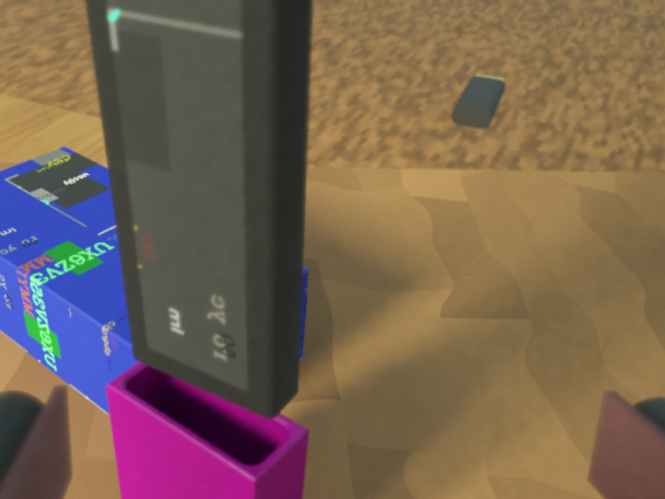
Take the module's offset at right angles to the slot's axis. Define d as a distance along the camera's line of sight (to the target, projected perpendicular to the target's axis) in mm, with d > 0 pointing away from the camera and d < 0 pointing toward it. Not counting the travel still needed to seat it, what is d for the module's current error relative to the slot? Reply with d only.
-1.2

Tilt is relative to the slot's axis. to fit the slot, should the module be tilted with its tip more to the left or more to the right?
left

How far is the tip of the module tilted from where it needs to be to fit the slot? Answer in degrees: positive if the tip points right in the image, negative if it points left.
+2°

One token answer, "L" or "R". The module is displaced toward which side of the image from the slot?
R

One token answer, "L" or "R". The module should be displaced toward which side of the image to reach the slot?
L

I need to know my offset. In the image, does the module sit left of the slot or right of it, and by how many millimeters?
Right of it, 1.8 mm

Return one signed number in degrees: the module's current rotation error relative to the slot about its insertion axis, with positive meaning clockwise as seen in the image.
-6

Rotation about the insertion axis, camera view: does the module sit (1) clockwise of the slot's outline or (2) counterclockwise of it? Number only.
2
